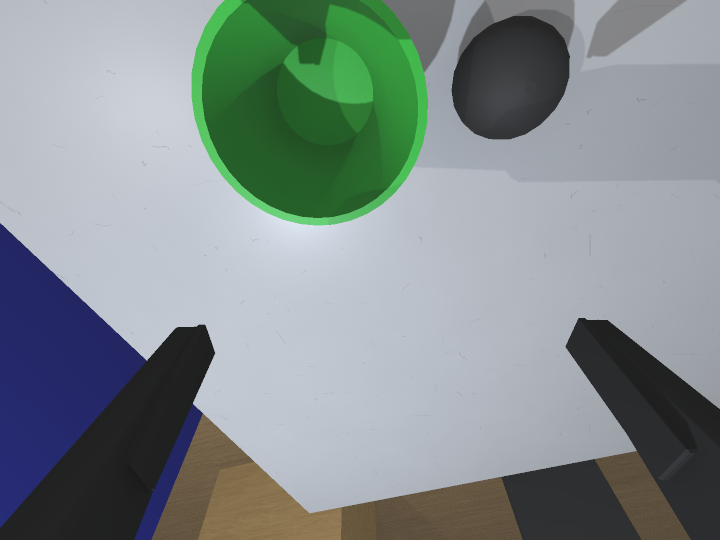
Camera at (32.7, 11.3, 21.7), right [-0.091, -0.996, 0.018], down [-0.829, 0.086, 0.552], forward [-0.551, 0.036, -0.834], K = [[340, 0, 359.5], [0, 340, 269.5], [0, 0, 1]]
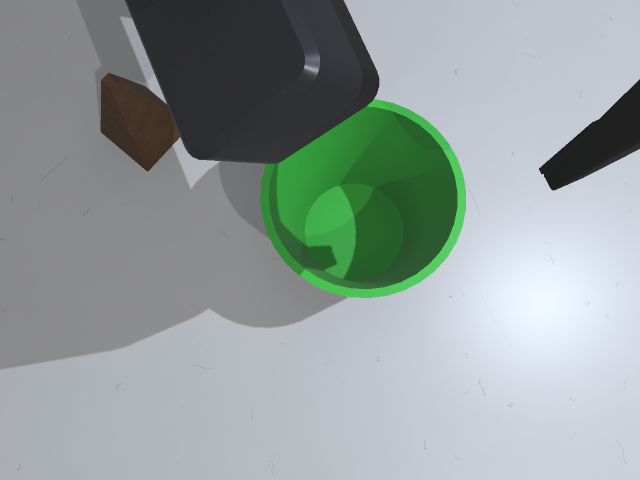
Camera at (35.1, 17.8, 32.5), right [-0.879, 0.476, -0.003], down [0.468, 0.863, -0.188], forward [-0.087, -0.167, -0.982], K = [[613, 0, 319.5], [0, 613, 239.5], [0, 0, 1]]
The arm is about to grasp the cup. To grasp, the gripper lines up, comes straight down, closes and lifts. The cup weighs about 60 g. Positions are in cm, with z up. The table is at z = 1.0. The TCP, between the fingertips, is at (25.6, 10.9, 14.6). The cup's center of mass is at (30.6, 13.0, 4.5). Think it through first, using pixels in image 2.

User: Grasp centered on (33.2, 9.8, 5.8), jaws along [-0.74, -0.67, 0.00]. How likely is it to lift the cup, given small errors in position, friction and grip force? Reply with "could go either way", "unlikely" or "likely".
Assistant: Open fingertips: (234, 286) and (312, 76)
Their height above the table: 4.8 cm
Way in: clear.
The fingers overlap it by 2.8 cm from their tips.
They meet a corner or a slope.
That's too steep for friction to hold.
Answer: unlikely
